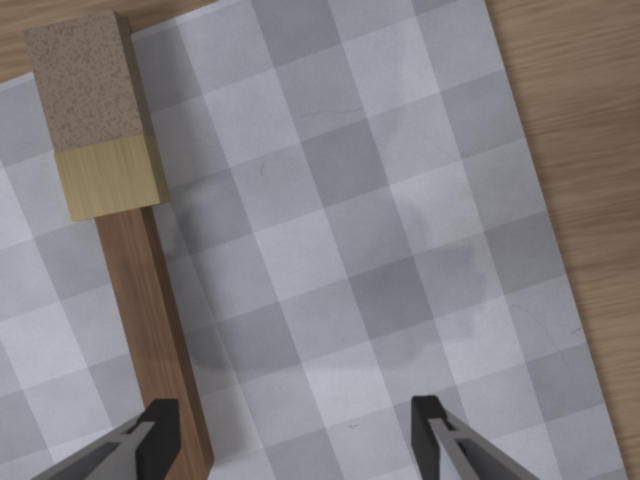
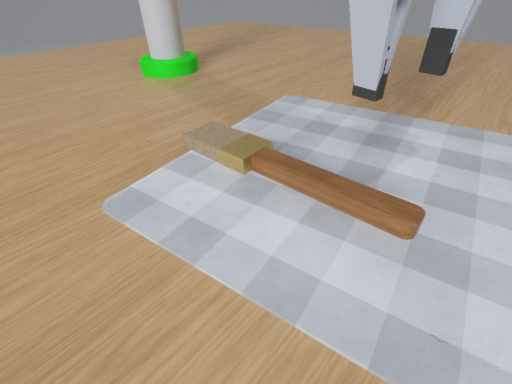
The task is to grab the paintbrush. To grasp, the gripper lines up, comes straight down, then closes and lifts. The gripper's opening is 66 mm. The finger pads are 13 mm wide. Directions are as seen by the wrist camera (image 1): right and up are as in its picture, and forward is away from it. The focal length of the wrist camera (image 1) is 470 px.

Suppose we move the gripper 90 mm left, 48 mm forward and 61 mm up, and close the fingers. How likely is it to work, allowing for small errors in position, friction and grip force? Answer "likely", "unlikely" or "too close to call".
too close to call

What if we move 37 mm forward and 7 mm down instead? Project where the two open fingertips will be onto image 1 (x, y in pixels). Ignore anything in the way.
(210, 404) and (391, 401)

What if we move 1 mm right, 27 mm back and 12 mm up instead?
(150, 417) and (438, 414)
